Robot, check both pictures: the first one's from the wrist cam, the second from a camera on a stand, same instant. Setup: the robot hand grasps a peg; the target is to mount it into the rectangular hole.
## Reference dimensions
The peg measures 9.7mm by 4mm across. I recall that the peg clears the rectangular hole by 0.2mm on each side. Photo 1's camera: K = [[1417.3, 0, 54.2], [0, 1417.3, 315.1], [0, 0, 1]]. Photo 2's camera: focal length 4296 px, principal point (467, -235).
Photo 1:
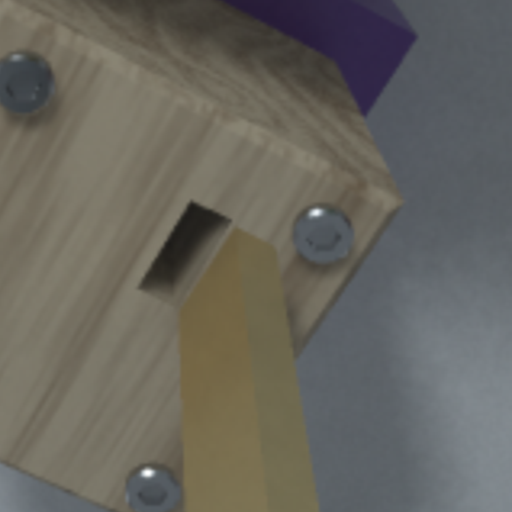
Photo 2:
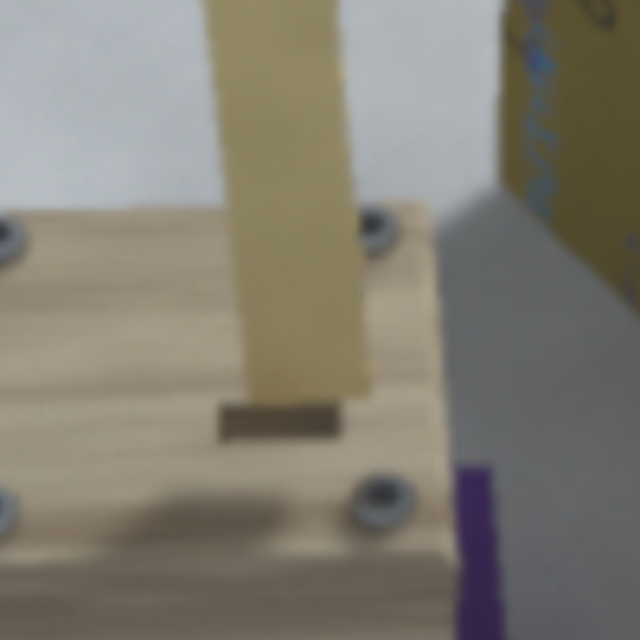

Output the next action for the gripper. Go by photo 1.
Tilt the peg's back end 2 deg right and 3 deg toward the camera, pivoting on its tip. Move the peg 3 mm left. Then slide it straight in.
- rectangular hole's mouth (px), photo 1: (183, 254)
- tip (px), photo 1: (225, 277)
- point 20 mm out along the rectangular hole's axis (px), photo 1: (197, 362)
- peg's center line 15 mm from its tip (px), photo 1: (235, 372)
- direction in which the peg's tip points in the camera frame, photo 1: [0.06, -0.51, 0.86]
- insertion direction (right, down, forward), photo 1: [0.03, -0.46, 0.89]
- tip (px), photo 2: (309, 387)
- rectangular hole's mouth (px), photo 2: (280, 420)
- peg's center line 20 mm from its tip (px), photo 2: (292, 211)
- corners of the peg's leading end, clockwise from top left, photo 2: (248, 373), (369, 364), (372, 401), (249, 410)
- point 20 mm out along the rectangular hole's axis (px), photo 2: (279, 247)
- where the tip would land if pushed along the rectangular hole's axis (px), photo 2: (309, 442)
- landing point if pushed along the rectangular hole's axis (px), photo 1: (220, 246)

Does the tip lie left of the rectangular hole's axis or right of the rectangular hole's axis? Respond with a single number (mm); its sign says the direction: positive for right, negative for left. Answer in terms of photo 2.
2

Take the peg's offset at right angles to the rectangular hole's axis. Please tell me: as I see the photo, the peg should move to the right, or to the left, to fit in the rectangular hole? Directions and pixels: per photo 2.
To the left
